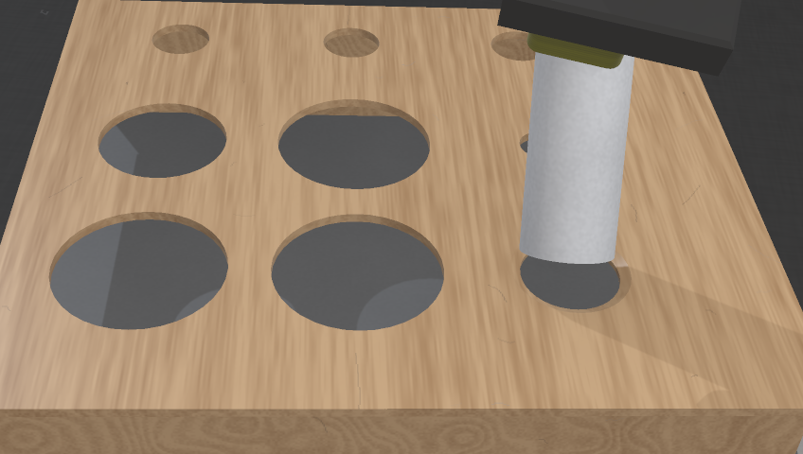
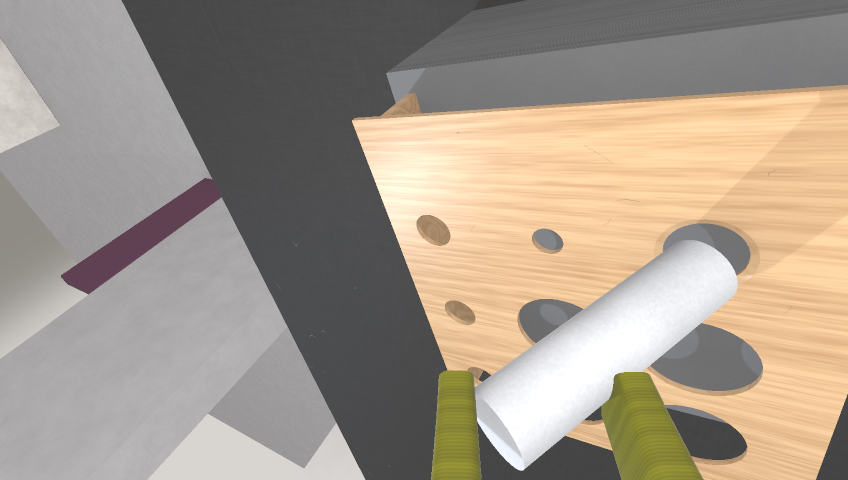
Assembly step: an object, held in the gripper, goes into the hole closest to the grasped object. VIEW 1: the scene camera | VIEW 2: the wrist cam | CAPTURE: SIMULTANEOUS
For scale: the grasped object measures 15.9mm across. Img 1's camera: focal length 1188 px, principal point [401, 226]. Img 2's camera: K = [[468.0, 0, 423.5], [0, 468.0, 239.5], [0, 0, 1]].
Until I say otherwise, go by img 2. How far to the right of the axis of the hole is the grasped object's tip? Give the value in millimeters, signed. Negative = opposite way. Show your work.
Tip at [700, 271], hole at [704, 256]
Gap along the axis ≈ 3.9 mm
Pushed straight in, it lands at [702, 260]
Its miss has a component of 1.2 px to the left
Scale that way ≈ 5.16 px/mm
Offset = 1.2 / 5.16 = 0.2 mm
=> -0.2
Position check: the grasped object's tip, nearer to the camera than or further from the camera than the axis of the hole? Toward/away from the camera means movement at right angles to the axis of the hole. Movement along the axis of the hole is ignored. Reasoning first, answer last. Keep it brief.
Img 2: tip at [700, 271], hole at [704, 256]
Img 1: tip at [566, 252], hole at [570, 270]
Let g be the gap along the axis, d the offset away from img 2's camera, and s the offset to the right in img 2
s ≈ -0.2 mm
In img 2 it looks 3.4 mm out along the axis: 0.64 g + 0.77 d = 3.4
In img 1 it looks 2.9 mm out along the axis: 0.75 g - 0.15 d - 0.64 s = 2.9
Solving: g = 3.9 mm, d = 1.2 mm
=> Further
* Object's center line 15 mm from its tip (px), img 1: [574, 164]
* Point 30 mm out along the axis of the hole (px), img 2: [687, 358]
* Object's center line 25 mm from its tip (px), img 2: [623, 331]
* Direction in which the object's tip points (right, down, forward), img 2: [0.82, -0.46, 0.32]
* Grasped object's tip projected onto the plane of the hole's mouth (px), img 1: [563, 269]
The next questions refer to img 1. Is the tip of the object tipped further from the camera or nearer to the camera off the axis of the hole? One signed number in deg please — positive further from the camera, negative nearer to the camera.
-28
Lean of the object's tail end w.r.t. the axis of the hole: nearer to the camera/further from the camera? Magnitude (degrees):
28° further
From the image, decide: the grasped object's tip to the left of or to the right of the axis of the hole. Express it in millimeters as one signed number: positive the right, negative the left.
-1.2
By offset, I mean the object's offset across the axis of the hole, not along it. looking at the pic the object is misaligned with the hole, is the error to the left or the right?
to the left
